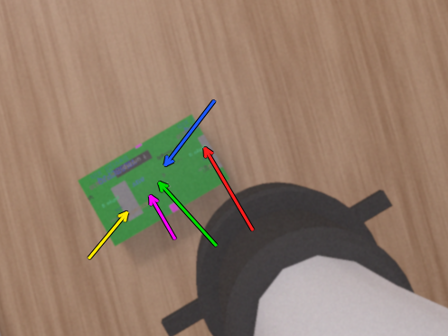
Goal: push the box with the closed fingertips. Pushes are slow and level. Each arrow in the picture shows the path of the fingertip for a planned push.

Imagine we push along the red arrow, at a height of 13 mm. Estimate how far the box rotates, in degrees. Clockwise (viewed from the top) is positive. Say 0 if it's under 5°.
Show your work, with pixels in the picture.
The push goes from [252, 229] to [205, 148].
In the picture, it goes mostly up.
The center of mass is at [155, 178].
The push's line passes right of the center of mass.
Pushing up, right of the center of mass, turns it counterclockwise.
Answer: -30
